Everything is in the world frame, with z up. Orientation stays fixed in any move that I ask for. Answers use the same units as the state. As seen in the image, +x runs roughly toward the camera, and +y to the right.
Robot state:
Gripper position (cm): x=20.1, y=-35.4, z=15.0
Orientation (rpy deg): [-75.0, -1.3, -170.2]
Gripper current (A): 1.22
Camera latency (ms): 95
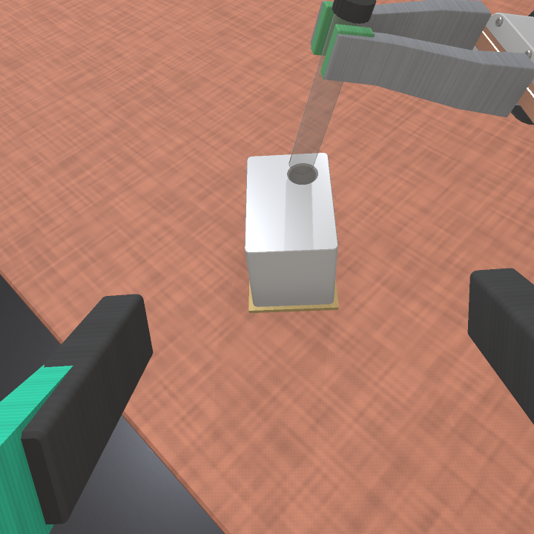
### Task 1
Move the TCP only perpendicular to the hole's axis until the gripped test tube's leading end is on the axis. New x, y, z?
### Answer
x=20.3, y=-35.3, z=15.0
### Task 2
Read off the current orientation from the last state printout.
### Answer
[-75.0, -1.3, -170.2]
